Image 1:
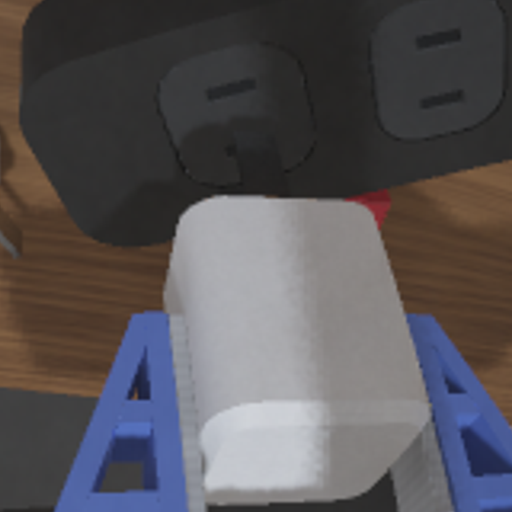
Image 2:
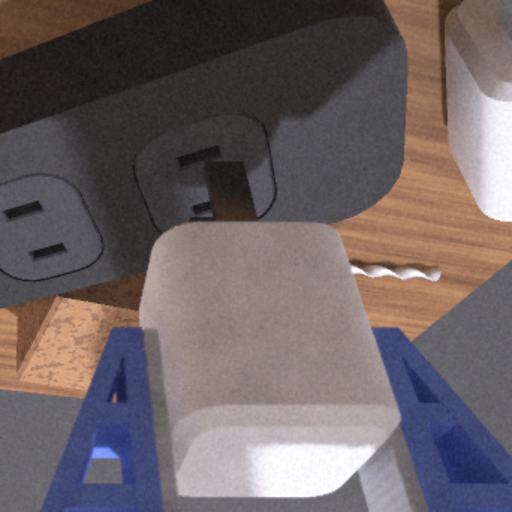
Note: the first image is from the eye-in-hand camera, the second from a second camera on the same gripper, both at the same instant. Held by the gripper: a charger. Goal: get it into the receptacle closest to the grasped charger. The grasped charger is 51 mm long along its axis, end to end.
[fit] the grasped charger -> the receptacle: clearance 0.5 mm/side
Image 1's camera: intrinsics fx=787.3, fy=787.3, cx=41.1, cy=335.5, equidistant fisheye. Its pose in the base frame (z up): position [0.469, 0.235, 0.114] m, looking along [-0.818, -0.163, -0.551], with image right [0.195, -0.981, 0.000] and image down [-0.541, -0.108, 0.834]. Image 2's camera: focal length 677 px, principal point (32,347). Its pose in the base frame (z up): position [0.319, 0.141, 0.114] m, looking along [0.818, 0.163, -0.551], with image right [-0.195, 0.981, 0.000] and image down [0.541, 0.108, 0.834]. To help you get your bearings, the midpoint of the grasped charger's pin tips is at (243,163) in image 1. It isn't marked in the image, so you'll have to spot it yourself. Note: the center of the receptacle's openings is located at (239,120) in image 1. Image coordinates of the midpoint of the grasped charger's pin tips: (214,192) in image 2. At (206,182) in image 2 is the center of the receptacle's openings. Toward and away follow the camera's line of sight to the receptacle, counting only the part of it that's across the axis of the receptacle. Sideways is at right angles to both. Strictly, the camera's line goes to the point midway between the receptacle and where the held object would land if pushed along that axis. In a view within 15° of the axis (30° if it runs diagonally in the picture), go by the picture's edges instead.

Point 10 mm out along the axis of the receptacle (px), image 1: (251,164)
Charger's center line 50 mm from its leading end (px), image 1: (303,462)

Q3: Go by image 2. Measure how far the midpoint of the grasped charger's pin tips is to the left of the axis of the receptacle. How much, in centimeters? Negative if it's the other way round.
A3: -0.10
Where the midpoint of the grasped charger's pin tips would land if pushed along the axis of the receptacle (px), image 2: (209,167)
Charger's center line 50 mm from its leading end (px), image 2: (270,460)
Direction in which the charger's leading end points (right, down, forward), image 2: [0.00, -0.83, 0.55]

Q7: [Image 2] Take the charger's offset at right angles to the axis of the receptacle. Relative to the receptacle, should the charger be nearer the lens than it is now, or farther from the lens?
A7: Farther

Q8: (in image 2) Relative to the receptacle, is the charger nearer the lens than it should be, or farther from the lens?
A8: Nearer

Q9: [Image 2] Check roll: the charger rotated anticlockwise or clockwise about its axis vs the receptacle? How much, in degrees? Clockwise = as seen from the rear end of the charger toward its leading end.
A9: Clockwise, 22.9°

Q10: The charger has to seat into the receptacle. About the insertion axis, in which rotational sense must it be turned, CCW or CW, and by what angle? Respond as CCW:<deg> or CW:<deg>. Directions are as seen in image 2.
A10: CCW:22.9
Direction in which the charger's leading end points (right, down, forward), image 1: [0.00, -0.83, 0.55]
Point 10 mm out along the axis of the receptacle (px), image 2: (214,223)
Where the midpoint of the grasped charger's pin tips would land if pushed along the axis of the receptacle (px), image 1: (237,137)
